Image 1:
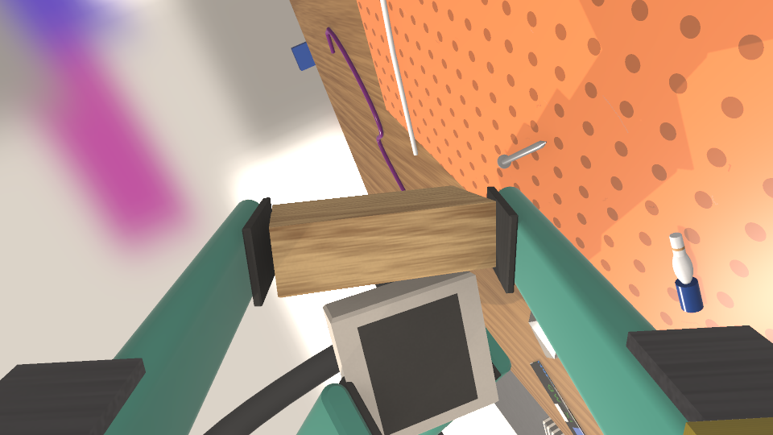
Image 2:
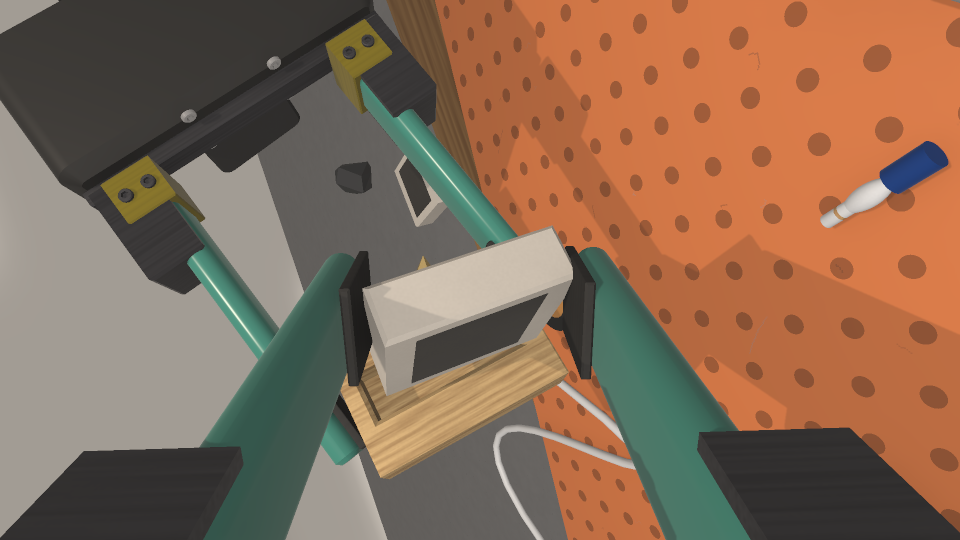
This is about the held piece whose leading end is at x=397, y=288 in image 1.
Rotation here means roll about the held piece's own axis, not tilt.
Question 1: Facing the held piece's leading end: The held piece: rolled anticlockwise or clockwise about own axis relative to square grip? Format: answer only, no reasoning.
clockwise
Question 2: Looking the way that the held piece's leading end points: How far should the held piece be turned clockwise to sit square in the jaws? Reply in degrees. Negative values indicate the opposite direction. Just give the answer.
+22
